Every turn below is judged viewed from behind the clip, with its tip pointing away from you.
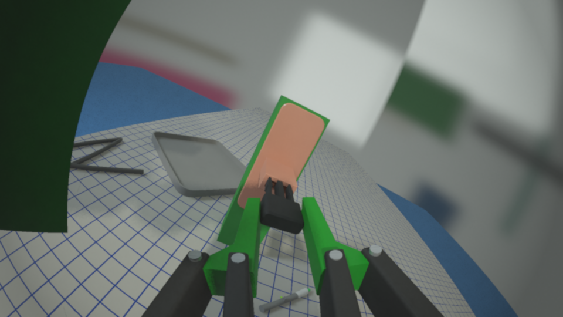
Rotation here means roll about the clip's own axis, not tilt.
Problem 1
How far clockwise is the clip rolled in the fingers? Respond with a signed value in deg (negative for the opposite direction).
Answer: +23.4
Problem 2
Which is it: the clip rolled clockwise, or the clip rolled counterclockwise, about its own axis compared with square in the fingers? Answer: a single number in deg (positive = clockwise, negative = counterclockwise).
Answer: +23.4
